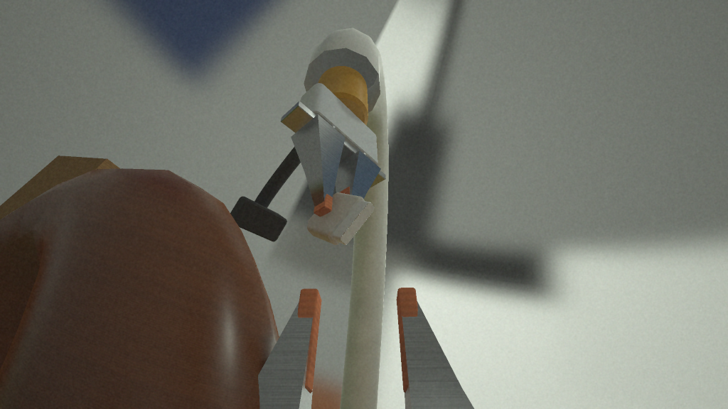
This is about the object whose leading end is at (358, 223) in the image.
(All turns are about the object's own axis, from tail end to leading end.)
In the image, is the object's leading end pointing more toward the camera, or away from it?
toward

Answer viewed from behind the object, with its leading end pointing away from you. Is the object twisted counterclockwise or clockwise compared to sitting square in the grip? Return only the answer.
counterclockwise
